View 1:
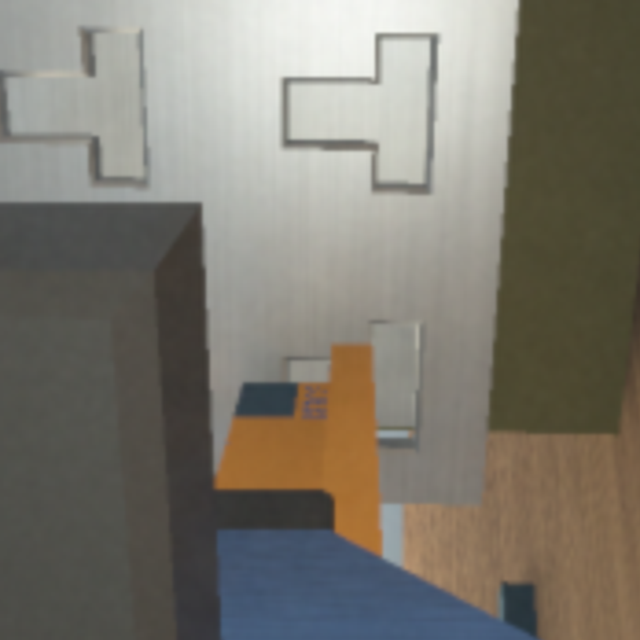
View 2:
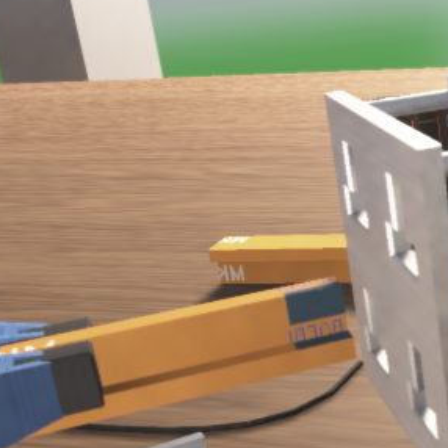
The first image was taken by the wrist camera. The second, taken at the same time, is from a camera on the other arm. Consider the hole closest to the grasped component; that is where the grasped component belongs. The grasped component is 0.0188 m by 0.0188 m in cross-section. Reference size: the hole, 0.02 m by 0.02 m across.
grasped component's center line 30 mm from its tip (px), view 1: (298, 488)
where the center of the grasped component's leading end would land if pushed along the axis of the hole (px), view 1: (309, 389)
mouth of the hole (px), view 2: (373, 330)
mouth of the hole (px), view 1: (351, 388)
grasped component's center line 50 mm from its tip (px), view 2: (145, 357)
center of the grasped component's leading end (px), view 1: (307, 405)
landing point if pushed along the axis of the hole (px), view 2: (369, 307)
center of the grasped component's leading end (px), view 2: (343, 313)
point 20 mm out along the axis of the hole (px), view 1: (351, 436)
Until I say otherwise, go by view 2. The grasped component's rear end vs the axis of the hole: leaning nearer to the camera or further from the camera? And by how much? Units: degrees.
0°
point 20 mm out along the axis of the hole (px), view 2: (299, 347)
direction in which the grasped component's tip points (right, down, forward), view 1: [0.01, -0.39, 0.92]
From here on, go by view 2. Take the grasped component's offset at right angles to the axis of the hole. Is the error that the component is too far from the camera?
No
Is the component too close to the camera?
Yes.
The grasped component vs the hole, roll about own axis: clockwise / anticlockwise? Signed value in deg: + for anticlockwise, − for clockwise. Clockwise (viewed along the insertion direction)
+1
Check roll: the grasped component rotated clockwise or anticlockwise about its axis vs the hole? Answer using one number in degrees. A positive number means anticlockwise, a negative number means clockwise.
+1
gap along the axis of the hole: 7 mm
